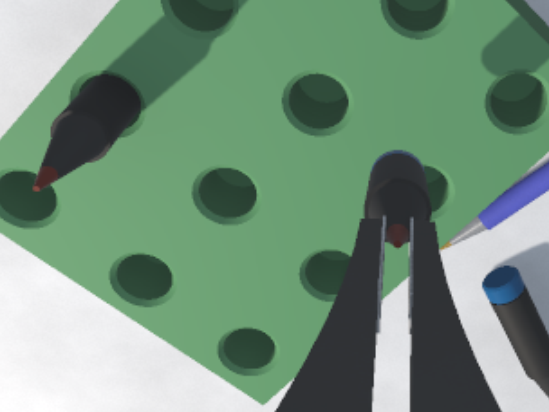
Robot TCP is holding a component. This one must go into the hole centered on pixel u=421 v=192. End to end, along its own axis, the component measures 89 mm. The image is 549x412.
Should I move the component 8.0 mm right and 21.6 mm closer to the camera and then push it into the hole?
Not yet. That move goes the wrong way. Swing the component's back end 16.3° farther from the camera, pivoting on its leading end. Shift the component 8.0 mm right and 21.6 mm farther from the camera. Then slide it straight in.
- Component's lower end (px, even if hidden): (397, 176)
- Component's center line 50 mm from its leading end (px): (397, 208)
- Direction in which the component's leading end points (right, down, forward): [-0.12, -0.21, 0.97]
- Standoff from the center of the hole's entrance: 31.8 mm
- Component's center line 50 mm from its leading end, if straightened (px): (394, 258)
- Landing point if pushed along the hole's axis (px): (399, 136)
